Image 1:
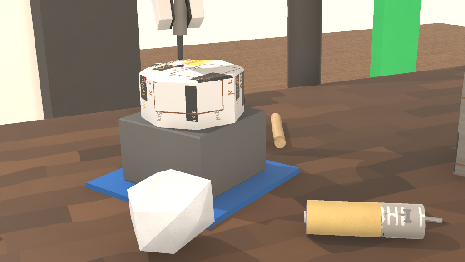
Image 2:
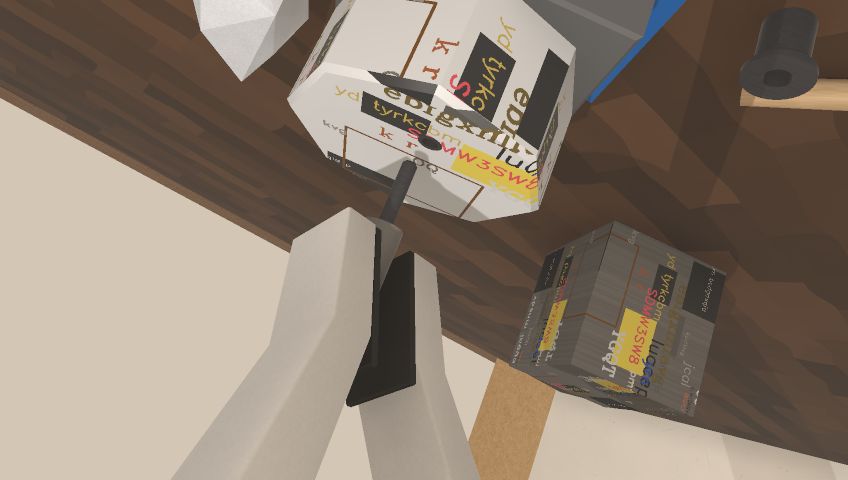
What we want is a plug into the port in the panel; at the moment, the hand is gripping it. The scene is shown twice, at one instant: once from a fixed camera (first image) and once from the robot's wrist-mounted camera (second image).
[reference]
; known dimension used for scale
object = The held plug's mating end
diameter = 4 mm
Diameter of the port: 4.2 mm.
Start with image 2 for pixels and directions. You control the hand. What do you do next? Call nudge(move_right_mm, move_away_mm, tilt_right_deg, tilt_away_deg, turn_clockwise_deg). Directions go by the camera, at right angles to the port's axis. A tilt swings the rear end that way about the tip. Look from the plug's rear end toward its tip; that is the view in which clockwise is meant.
nudge(2.4, -2.8, -1, -2, 0)
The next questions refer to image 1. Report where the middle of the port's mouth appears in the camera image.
(179, 66)
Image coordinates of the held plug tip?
(180, 59)
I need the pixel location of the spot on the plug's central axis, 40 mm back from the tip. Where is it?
(179, 3)
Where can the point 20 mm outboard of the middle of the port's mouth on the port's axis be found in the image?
(178, 39)
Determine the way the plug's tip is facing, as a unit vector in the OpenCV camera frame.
[-0.02, 0.95, 0.32]
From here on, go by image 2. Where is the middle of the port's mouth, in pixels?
(429, 143)
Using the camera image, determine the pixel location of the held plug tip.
(410, 163)
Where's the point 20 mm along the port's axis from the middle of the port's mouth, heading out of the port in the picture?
(400, 212)
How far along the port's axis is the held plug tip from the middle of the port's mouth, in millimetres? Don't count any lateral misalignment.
5.9 mm
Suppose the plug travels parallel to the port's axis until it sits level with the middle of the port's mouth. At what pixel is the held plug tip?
(419, 143)
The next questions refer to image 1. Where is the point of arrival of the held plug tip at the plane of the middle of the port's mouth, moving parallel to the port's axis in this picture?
(180, 67)
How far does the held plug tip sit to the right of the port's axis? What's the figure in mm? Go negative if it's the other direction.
0.4
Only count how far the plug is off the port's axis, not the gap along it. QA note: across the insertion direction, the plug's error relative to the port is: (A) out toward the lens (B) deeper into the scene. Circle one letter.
A
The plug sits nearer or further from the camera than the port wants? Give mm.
Nearer, 3.7 mm.
